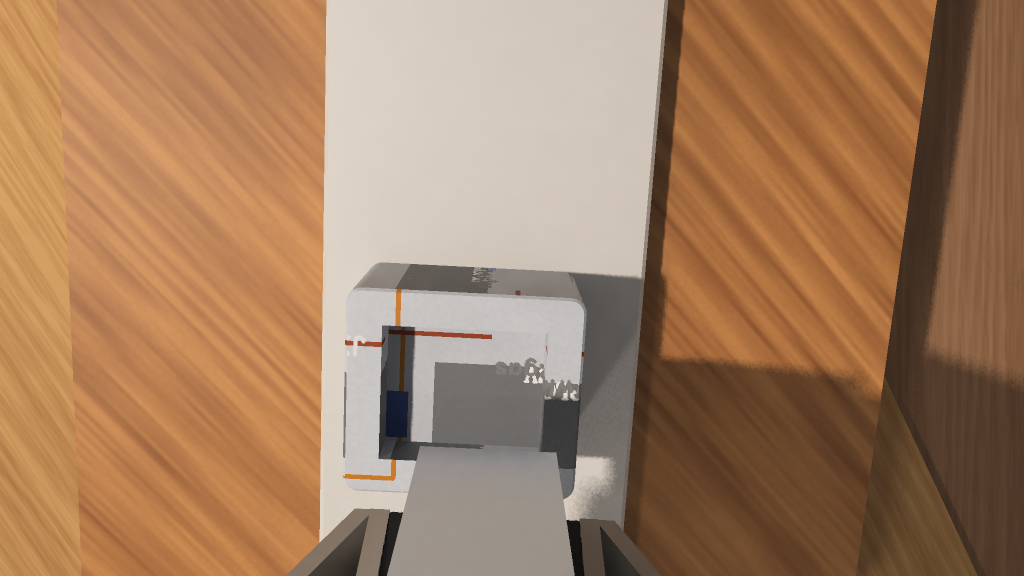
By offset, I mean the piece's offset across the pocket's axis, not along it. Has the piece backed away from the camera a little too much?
Yes

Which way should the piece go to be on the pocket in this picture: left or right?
left

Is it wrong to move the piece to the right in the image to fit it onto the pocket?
Yes
